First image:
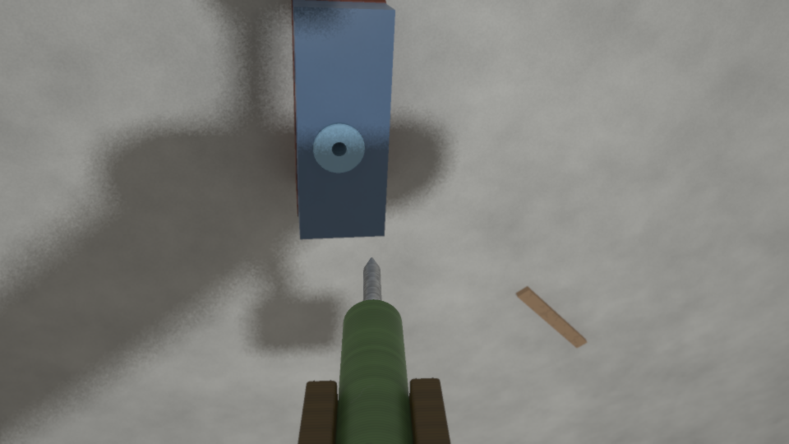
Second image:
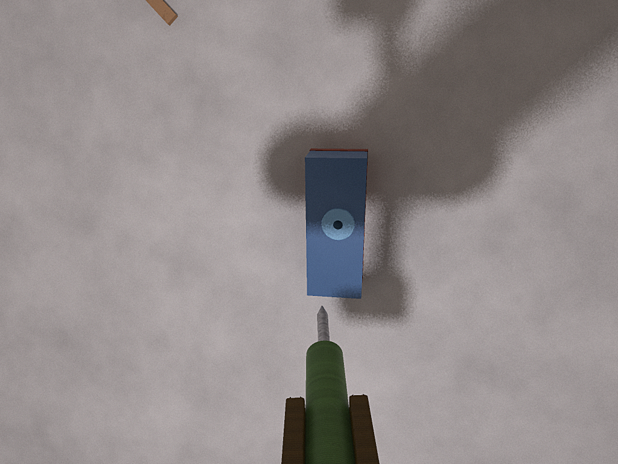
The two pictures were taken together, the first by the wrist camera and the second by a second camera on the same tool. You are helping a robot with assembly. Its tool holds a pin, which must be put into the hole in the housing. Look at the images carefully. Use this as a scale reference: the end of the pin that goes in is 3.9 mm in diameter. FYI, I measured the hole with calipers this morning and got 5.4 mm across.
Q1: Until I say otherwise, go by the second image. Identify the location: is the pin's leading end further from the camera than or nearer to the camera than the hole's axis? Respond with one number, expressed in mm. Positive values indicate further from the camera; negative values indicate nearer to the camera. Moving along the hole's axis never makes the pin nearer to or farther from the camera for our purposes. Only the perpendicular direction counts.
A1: 2

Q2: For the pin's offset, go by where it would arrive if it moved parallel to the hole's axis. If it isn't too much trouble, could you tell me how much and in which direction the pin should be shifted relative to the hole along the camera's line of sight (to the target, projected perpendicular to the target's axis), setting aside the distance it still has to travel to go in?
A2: 2 mm toward the camera

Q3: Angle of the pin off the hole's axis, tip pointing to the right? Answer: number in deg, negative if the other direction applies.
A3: -8

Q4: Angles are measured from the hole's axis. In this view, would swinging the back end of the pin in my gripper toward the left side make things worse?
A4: No
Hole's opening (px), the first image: (339, 149)
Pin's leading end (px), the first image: (371, 258)
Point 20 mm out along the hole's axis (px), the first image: (344, 169)
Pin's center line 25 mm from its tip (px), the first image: (372, 318)
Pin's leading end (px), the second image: (322, 306)
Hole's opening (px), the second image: (337, 224)
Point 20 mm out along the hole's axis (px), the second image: (335, 238)
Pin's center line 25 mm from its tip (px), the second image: (324, 351)
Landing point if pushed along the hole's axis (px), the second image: (337, 228)
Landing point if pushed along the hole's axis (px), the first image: (339, 144)

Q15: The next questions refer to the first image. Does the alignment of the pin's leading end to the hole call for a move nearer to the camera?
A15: No

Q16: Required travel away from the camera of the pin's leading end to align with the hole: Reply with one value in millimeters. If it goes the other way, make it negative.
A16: 2
